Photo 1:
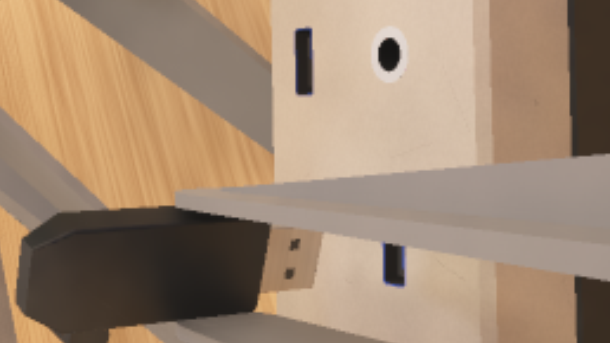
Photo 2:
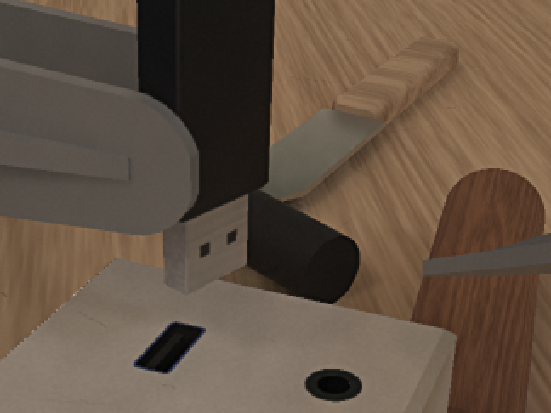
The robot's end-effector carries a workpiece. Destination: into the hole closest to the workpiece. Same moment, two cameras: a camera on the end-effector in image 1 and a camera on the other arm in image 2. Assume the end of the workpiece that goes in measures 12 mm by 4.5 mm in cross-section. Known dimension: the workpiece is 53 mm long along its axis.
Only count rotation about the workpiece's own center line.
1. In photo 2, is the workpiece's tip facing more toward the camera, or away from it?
away
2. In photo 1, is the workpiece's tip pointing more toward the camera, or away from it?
away
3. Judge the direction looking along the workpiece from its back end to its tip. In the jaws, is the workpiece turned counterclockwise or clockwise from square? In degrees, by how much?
clockwise, 18.8°
